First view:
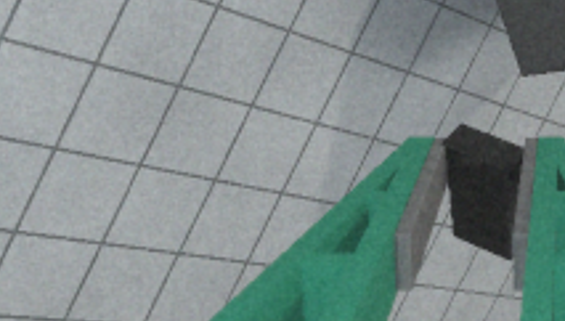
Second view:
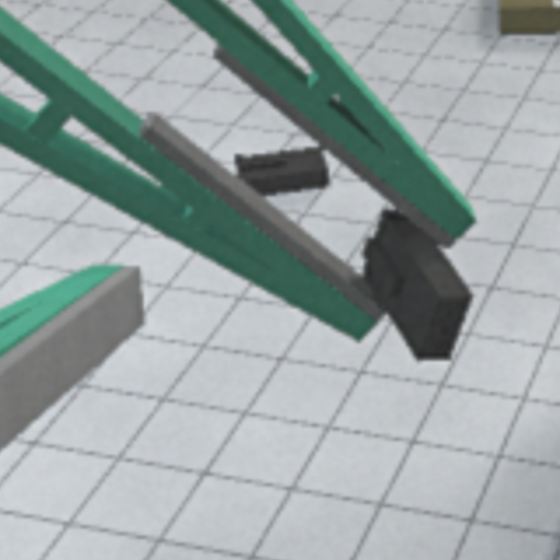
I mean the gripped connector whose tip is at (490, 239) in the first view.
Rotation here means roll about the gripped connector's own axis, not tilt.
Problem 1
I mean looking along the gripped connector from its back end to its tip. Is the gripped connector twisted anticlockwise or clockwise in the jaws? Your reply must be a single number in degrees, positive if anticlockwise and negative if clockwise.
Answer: -30
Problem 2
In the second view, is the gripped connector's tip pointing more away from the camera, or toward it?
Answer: Toward
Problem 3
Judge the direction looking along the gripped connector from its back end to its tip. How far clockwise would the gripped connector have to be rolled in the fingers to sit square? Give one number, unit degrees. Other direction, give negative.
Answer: -30
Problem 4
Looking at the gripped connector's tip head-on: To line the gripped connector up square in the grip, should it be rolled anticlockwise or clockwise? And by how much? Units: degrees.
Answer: 30 degrees clockwise
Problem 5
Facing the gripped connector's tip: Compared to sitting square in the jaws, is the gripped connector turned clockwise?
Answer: No
